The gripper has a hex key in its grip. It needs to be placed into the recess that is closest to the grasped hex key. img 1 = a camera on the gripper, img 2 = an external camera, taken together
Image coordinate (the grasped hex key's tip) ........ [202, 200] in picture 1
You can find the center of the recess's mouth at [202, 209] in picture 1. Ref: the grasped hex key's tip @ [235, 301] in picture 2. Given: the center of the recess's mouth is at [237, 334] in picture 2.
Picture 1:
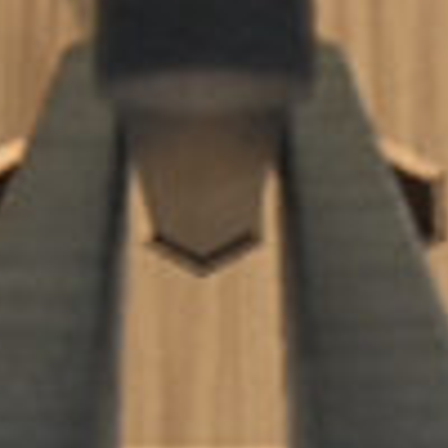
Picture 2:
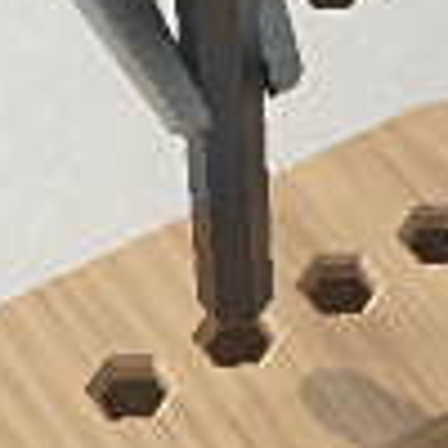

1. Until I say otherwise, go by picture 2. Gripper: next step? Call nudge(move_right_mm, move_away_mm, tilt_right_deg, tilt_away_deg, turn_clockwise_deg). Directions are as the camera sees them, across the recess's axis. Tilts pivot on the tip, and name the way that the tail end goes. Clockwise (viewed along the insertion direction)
nudge(0.0, 0.0, 0, 0, 0)
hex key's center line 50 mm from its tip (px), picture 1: [203, 63]
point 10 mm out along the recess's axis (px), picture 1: [202, 193]
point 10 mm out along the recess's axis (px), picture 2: [234, 272]
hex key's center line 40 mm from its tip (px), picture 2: [218, 27]
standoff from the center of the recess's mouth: 5 mm
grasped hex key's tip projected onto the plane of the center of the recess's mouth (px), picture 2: [237, 335]
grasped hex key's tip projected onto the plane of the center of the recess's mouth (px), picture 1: [202, 208]
